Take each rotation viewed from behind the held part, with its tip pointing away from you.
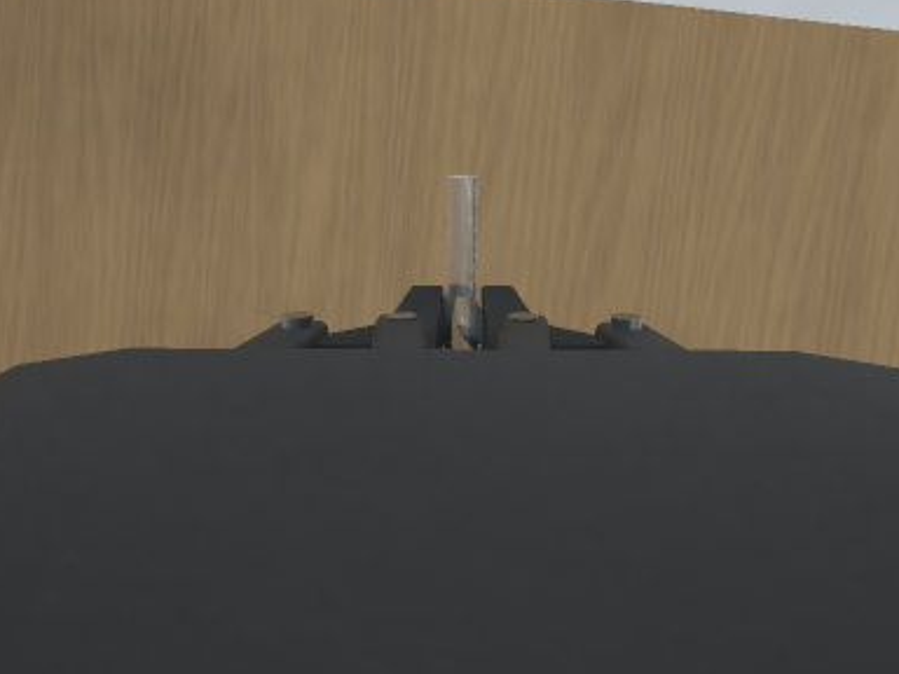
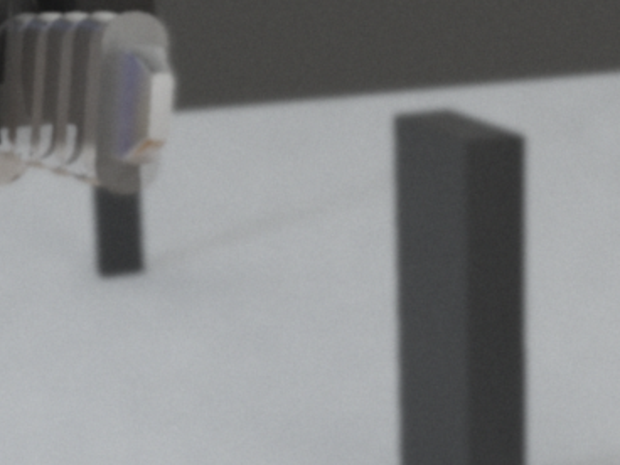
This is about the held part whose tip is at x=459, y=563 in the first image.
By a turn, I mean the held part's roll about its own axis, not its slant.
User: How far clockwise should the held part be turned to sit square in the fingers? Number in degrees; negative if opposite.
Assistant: 11
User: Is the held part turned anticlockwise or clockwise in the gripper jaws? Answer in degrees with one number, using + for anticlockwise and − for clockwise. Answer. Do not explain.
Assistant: 11
